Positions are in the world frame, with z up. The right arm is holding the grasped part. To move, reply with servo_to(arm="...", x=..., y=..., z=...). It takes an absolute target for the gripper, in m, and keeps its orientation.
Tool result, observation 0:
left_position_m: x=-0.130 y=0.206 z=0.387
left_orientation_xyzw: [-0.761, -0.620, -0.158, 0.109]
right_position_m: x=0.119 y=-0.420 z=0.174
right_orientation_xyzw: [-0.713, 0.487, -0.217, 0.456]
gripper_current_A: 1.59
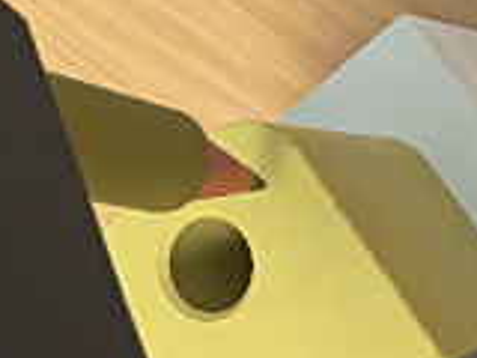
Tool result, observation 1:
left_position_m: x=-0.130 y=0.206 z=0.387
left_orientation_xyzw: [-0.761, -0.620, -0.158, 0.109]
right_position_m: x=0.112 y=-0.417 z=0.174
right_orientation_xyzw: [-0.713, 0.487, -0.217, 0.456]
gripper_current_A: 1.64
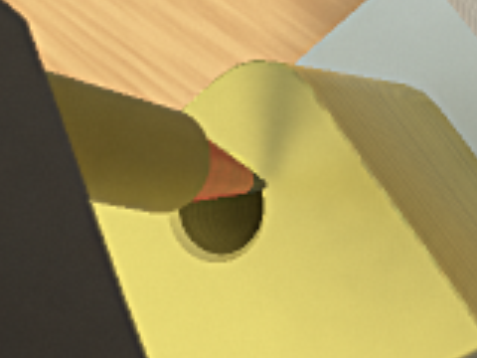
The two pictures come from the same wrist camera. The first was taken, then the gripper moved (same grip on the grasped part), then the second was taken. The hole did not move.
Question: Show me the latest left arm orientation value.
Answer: [-0.761, -0.620, -0.158, 0.109]

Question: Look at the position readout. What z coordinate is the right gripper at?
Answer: 0.174

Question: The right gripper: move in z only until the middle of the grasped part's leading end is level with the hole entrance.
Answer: servo_to(arm="right", x=0.112, y=-0.417, z=0.173)
